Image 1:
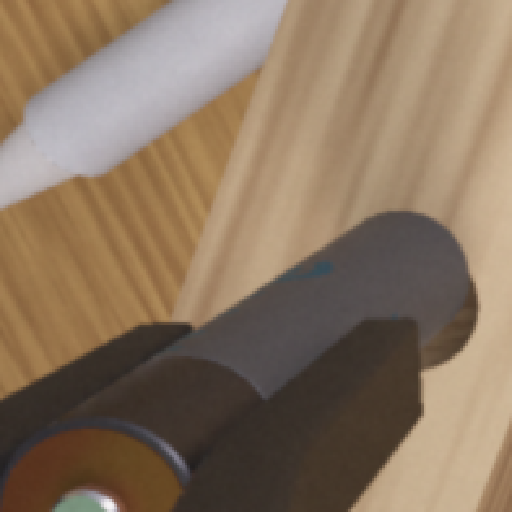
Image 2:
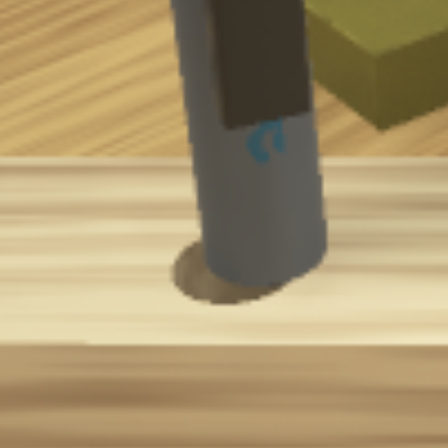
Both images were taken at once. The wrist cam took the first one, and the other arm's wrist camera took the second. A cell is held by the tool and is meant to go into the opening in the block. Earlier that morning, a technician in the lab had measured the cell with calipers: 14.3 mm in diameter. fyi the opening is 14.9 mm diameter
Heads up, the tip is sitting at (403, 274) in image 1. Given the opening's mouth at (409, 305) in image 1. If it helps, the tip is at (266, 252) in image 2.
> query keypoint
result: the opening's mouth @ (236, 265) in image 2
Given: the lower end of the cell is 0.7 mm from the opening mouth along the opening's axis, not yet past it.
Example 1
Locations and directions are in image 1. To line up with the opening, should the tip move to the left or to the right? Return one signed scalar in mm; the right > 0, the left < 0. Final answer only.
0.2
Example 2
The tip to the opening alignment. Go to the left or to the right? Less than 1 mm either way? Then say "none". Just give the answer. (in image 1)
none
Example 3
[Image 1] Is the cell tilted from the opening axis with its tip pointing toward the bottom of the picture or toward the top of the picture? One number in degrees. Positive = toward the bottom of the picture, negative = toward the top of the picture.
0
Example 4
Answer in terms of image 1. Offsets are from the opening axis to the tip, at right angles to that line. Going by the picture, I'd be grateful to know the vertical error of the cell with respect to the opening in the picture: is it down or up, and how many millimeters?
Up, 3.7 mm
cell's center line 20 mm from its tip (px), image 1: (309, 348)
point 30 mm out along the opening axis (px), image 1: (259, 432)
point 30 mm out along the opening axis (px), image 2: (208, 41)
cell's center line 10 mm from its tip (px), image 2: (258, 180)
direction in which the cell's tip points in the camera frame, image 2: [0.02, 0.88, 0.48]
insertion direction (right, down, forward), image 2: [0.02, 0.88, 0.48]
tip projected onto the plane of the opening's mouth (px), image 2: (267, 257)
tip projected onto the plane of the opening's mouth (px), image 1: (406, 271)
